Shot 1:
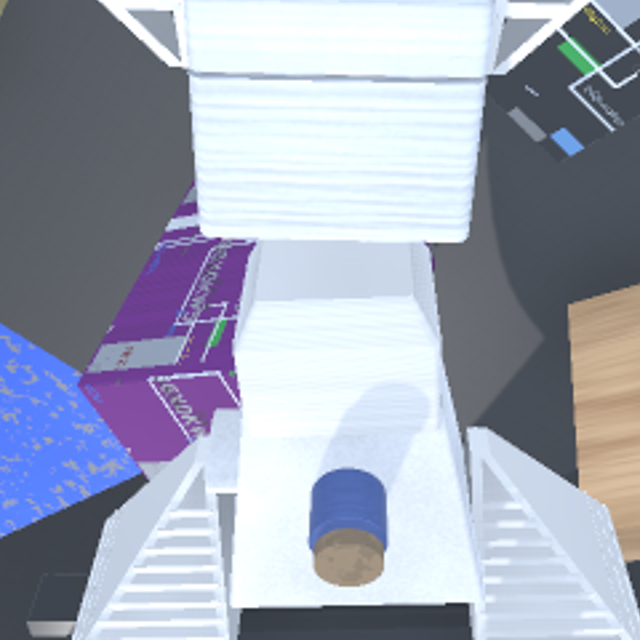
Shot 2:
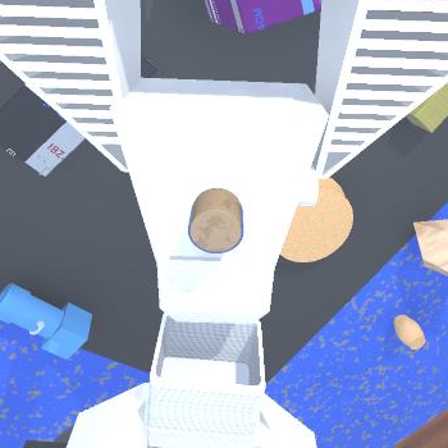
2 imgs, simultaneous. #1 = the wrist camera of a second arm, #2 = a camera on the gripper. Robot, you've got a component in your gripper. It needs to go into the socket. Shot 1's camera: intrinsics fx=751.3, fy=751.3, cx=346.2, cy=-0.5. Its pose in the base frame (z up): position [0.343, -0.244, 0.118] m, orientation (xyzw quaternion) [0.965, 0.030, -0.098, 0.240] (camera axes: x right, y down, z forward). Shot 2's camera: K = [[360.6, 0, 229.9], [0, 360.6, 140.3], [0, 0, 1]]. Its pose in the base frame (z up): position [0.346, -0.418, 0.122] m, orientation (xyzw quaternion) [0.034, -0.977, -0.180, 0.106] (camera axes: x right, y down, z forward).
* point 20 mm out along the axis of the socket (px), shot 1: (332, 287)
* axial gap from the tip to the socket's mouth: 0.0172 m
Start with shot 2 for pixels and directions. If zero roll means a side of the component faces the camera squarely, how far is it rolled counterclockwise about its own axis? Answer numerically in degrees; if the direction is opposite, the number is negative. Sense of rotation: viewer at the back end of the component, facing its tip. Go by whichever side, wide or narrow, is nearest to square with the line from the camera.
-1
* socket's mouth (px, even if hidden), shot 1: (335, 180)
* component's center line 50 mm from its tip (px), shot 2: (219, 155)
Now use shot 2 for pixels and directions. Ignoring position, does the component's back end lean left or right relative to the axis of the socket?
left
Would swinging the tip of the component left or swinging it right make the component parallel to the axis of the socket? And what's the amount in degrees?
left, 5°
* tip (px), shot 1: (334, 259)
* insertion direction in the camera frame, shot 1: [0.02, -0.91, -0.41]
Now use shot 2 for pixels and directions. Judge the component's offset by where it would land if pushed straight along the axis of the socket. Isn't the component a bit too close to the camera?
No
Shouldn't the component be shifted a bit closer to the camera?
Yes
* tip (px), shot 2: (215, 300)
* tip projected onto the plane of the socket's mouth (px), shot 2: (210, 338)
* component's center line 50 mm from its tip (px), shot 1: (352, 472)
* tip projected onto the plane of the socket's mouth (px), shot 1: (336, 167)
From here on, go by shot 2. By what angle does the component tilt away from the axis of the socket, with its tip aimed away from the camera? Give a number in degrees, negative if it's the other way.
+1
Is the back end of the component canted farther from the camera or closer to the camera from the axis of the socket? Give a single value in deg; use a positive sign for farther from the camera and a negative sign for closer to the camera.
-1
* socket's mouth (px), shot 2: (210, 346)
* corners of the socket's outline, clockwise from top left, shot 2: (167, 313), (257, 321), (261, 386), (153, 377)
